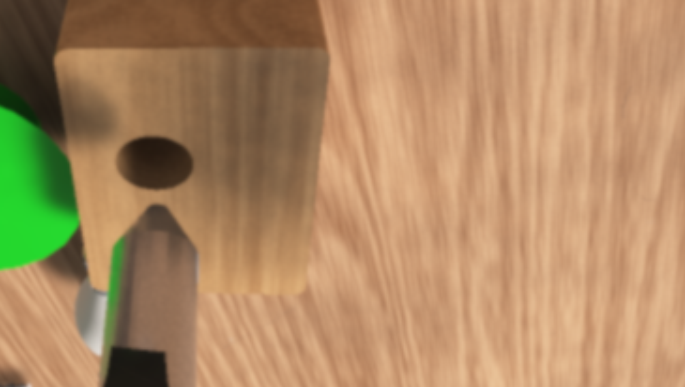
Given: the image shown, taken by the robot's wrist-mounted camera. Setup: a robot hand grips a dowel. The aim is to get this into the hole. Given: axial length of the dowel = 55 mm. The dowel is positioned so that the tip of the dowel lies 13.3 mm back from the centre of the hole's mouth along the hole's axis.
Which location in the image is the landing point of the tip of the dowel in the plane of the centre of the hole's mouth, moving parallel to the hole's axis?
[161, 152]
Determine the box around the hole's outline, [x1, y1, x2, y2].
[115, 136, 193, 190]
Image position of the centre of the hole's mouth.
[154, 163]
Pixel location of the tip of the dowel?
[157, 210]
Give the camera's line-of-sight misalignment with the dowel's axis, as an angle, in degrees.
56
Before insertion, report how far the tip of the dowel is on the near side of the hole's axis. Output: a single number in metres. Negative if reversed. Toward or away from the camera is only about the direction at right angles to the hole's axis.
+0.0031
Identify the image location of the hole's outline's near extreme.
[156, 136]
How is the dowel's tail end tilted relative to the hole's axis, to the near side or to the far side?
Far side
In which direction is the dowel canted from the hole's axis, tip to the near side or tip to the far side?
Near side
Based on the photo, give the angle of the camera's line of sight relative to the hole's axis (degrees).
47
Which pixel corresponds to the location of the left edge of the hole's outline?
[115, 161]
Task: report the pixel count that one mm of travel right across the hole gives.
5.5
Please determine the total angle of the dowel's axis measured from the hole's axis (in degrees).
6
